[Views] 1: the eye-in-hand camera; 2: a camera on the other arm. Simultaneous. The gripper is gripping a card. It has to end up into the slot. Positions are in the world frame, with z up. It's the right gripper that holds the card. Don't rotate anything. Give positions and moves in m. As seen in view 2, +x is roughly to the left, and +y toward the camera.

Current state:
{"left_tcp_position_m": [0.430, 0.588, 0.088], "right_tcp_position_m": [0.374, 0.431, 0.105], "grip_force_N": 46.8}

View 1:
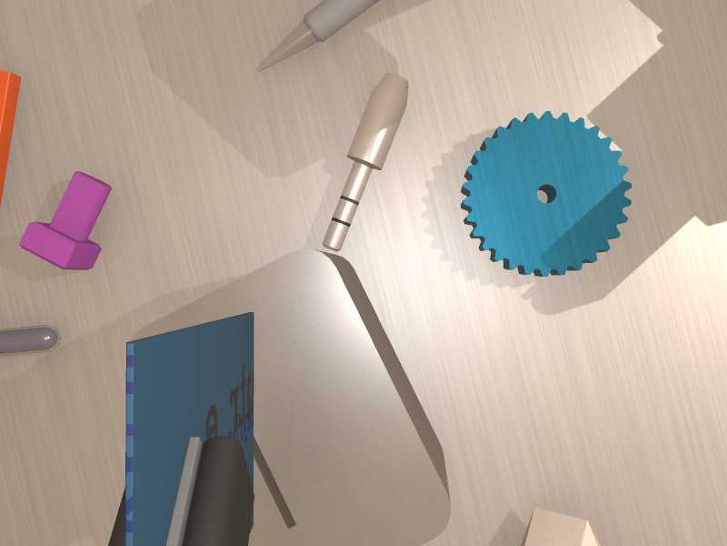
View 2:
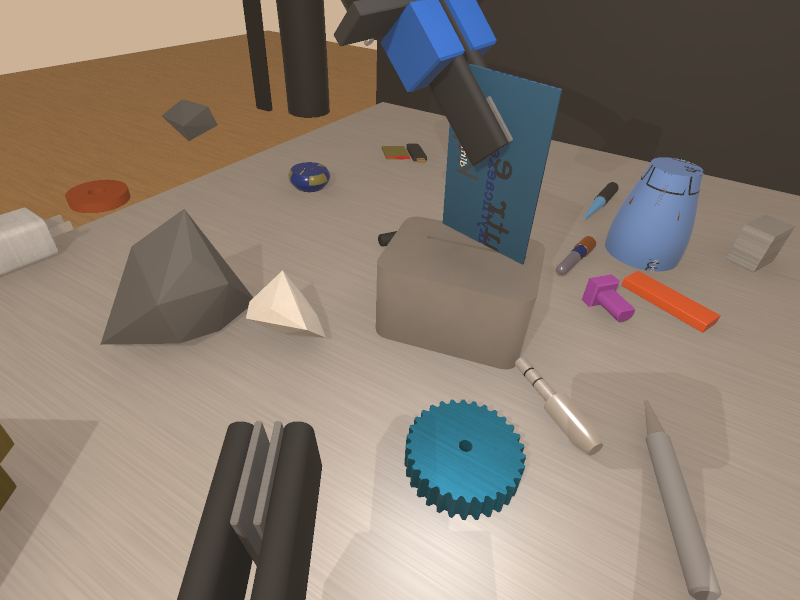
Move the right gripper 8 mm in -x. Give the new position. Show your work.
Now at [0.374, 0.431, 0.105]
Move by [-0.008, 0.000, 0.000]
x: 0.374 - 0.008 = 0.366
y: 0.431 + 0.000 = 0.431
z: 0.105 + 0.000 = 0.105
Answer: [0.366, 0.431, 0.105]
